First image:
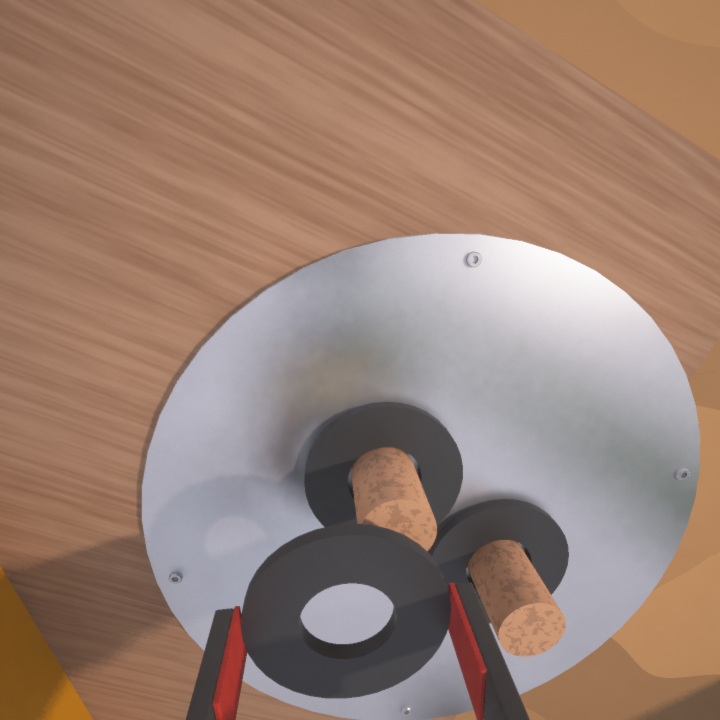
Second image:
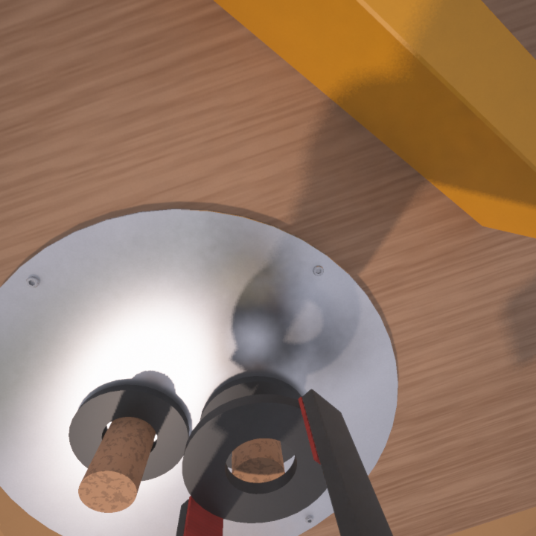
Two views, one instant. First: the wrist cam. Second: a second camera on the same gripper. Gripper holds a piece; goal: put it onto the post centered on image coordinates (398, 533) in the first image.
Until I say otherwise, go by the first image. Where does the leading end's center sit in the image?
[347, 608]
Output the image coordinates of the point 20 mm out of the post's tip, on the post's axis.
[412, 590]
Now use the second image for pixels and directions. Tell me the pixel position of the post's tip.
[258, 478]
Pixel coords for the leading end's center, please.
[260, 456]
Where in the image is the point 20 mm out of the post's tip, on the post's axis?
[261, 530]
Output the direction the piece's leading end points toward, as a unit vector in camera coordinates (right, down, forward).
[-0.09, -0.29, 0.95]
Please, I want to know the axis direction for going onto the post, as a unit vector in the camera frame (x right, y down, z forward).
[-0.09, -0.29, 0.95]
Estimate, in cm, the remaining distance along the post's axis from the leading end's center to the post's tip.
0.92 cm
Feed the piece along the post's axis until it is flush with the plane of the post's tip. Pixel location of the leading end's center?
[259, 436]
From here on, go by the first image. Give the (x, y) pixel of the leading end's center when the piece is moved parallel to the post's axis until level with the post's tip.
[345, 581]
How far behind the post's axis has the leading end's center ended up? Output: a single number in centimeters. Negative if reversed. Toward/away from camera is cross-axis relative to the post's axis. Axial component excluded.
1.37
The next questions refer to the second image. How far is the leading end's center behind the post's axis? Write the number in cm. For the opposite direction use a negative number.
-2.20
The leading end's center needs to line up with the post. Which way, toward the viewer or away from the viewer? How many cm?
2.20 cm away
